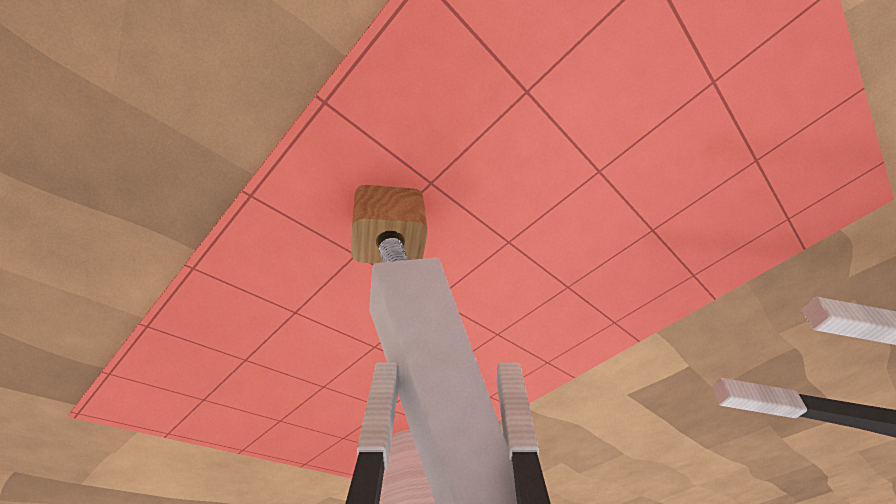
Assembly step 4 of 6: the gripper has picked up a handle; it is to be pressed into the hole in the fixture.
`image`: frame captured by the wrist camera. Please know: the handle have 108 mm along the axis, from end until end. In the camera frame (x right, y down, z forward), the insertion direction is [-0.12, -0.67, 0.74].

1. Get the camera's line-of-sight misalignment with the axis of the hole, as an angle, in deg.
40 deg
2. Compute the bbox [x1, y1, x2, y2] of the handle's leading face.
[379, 237, 401, 255]
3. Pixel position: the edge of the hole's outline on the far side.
(390, 251)
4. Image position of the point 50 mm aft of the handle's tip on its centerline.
(423, 339)
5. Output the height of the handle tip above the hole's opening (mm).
1.1 mm
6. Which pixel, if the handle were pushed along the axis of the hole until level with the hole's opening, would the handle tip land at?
(390, 244)
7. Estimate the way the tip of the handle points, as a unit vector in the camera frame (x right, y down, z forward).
[-0.32, -0.64, 0.70]
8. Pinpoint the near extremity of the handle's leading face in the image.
(390, 237)
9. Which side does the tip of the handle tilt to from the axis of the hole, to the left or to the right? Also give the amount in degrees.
left, 12 deg
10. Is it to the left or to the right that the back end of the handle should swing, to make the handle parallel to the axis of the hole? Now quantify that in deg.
left, 12 deg
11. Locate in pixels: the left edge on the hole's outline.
(377, 242)
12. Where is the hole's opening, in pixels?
(390, 241)
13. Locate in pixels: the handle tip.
(390, 246)
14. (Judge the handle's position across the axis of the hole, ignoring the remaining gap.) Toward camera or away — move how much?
1.8 mm toward the camera.
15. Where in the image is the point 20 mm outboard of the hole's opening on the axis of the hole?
(391, 275)
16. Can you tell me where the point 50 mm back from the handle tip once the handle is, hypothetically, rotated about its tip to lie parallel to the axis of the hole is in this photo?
(393, 345)
